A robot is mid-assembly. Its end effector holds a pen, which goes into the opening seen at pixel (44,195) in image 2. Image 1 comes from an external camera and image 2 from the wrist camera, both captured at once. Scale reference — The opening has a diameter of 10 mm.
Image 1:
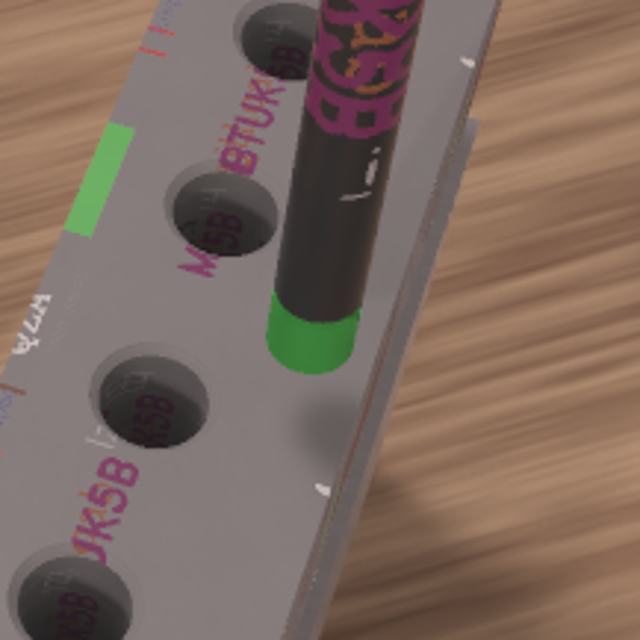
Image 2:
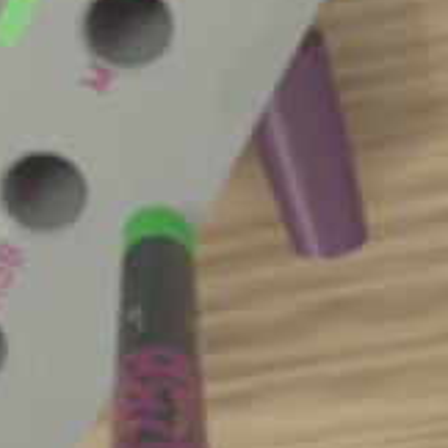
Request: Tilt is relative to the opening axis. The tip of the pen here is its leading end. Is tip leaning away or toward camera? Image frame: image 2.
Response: away
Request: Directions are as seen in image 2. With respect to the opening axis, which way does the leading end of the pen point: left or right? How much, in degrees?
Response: right, 1 deg
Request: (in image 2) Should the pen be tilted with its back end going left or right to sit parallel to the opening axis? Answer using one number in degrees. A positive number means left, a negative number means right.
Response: -1
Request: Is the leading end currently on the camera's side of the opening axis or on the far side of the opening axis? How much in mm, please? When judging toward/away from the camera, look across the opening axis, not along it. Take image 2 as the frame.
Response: 0 mm
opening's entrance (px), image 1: (154, 396)
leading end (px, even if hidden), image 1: (308, 345)
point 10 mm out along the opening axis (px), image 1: (165, 334)
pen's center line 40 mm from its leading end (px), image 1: (365, 41)
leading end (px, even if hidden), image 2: (157, 234)
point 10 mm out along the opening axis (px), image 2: (39, 231)
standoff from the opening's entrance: 8 mm
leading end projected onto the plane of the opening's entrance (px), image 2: (155, 205)
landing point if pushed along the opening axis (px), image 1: (296, 394)
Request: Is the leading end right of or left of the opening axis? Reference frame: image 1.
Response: right
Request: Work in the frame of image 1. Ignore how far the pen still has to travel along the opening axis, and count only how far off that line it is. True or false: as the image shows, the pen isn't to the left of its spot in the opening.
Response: True
